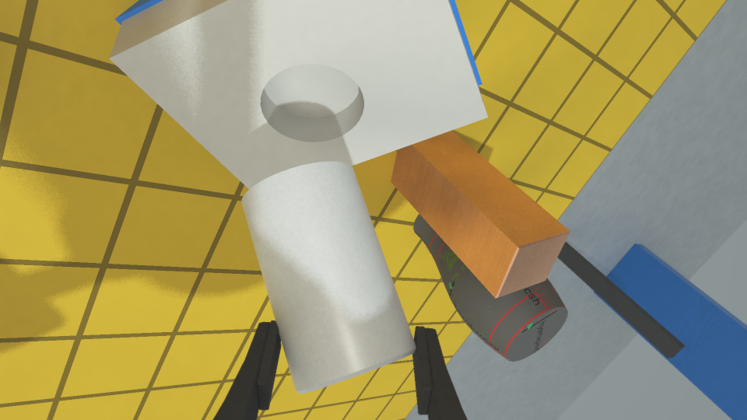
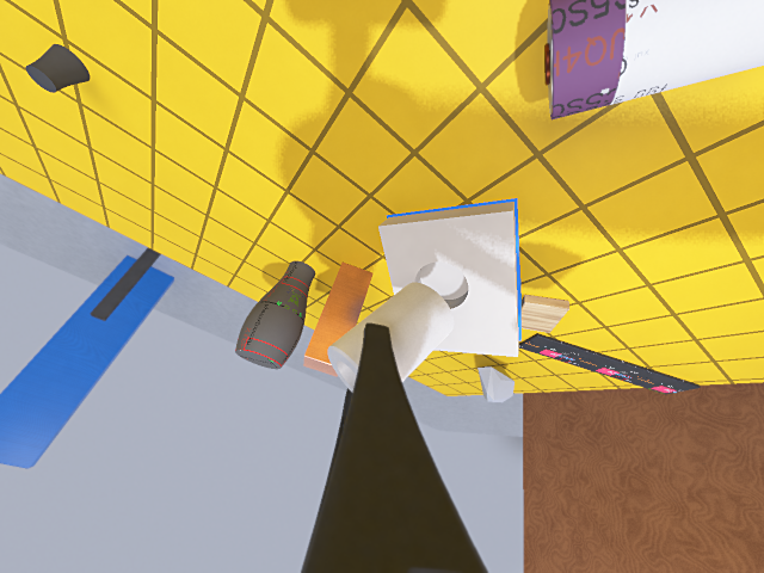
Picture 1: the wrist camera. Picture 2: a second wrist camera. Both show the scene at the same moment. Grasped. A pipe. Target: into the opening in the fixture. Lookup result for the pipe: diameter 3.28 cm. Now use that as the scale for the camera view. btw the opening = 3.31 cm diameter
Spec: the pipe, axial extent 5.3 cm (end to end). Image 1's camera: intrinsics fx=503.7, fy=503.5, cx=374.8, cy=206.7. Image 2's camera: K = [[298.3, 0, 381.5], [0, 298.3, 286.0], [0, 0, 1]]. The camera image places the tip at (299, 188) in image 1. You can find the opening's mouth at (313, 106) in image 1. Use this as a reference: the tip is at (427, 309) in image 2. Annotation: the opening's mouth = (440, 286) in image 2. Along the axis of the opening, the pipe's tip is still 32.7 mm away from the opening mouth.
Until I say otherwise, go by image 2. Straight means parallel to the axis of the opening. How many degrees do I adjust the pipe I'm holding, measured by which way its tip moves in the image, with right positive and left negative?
-18°
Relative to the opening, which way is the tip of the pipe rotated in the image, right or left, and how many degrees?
Right, 18 degrees
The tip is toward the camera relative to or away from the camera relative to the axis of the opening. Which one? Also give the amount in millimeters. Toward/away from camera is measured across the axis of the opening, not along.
toward, 4.3 mm
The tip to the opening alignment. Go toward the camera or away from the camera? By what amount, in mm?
away, 4.3 mm
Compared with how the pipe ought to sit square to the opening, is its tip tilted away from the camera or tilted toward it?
Toward it
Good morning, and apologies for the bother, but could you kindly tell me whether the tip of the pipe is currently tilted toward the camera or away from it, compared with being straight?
Toward
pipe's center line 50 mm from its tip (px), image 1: (354, 361)
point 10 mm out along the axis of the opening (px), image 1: (313, 128)
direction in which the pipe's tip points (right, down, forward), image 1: [-0.33, -0.91, 0.25]
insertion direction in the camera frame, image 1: [-0.09, -0.80, 0.59]
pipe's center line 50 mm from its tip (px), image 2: (355, 373)
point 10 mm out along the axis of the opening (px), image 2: (436, 294)
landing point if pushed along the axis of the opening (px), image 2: (441, 280)
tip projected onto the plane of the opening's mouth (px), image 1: (299, 109)
